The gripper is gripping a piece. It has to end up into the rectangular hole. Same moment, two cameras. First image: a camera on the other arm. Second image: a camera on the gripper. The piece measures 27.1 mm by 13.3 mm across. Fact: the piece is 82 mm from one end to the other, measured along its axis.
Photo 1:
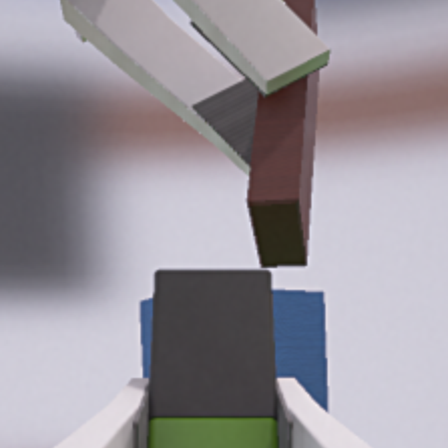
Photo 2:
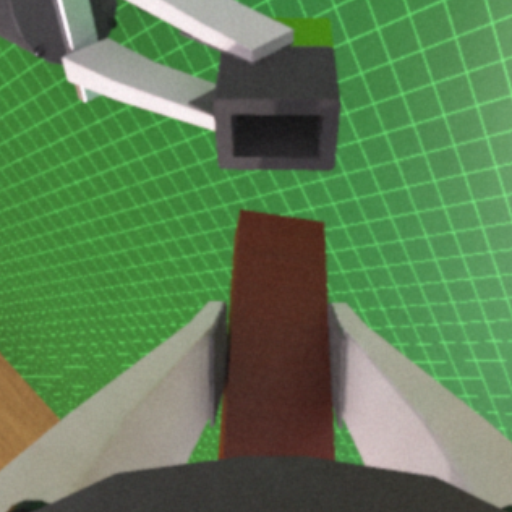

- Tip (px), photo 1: x=278, y=237
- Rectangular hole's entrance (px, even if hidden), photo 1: x=212, y=317
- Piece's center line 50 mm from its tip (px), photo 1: x=289, y=102
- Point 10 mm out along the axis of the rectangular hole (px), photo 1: x=212, y=284
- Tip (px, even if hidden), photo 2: x=278, y=228
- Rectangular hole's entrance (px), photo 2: x=276, y=136
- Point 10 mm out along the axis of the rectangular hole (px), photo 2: x=276, y=154
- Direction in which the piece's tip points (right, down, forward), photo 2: [0.01, -0.82, 0.57]
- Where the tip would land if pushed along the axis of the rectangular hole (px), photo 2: x=279, y=180
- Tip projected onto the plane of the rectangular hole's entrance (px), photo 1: x=282, y=319

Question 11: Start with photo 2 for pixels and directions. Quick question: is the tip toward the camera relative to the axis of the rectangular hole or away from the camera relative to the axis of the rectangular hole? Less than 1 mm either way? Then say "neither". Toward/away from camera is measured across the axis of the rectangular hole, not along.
Away

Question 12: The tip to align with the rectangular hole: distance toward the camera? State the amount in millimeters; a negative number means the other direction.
17.3

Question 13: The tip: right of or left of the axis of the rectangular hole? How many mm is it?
Right, 1.1 mm

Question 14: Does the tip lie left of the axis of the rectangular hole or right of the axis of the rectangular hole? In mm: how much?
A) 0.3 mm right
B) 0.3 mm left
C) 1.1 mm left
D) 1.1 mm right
D

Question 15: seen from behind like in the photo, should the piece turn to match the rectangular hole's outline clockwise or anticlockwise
anticlockwise

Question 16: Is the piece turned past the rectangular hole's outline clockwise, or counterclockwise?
clockwise

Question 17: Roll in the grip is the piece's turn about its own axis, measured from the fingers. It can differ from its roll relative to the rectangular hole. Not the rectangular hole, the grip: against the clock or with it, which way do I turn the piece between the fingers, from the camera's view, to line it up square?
against

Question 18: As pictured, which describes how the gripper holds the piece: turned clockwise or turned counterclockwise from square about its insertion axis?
It's held turned clockwise from square.

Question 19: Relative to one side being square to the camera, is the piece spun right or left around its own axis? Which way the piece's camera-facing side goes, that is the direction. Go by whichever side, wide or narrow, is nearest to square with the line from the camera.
Right

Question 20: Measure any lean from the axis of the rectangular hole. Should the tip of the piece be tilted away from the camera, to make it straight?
Yes

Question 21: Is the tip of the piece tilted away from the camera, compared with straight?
No

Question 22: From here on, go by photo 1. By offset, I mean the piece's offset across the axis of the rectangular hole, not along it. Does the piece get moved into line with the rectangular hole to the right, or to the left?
left

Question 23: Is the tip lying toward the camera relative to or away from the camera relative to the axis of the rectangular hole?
Away

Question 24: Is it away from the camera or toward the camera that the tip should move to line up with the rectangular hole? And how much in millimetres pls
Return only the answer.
Toward, 2.0 mm
